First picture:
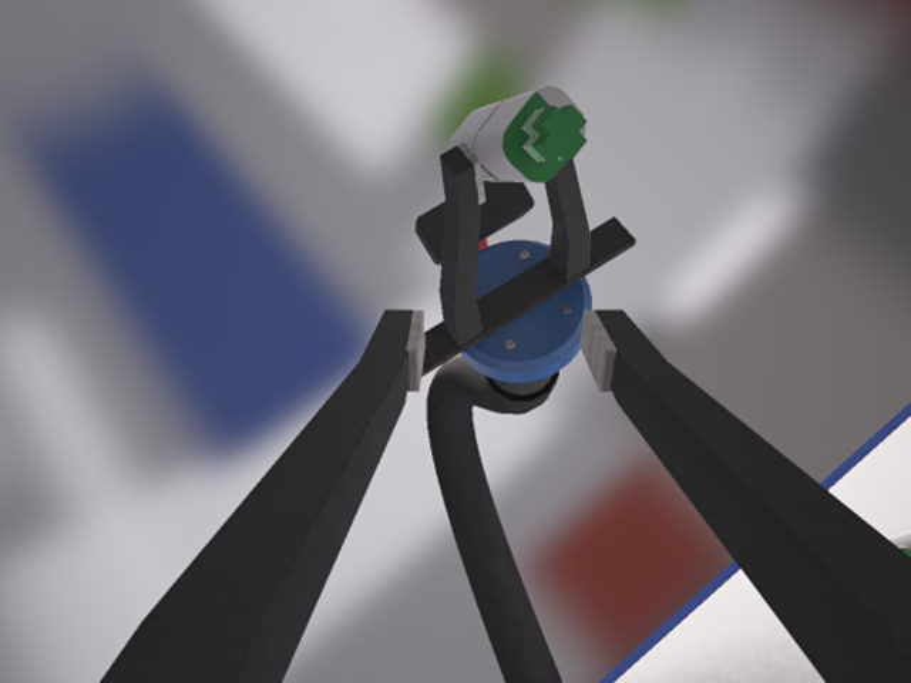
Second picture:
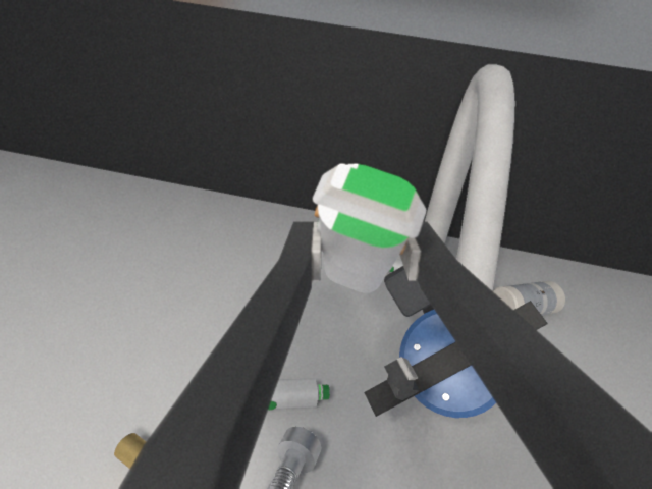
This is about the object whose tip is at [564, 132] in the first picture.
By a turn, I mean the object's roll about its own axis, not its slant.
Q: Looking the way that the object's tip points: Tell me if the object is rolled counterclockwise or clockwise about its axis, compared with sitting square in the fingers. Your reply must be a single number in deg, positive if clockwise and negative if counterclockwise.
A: 22
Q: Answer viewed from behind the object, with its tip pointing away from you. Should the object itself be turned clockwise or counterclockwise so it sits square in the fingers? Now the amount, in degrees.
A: Counterclockwise, 22°
